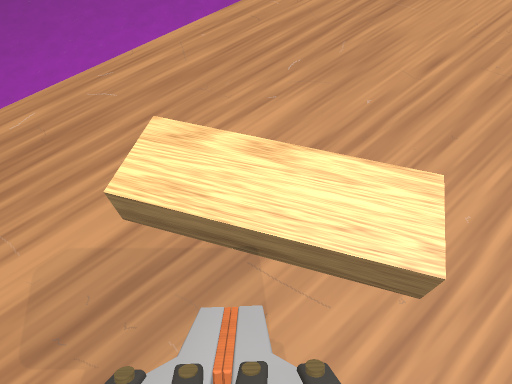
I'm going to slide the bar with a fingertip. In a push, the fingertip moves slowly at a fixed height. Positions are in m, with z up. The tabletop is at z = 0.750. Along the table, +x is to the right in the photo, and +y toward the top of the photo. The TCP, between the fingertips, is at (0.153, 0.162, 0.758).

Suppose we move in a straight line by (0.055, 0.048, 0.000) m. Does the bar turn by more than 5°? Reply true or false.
true
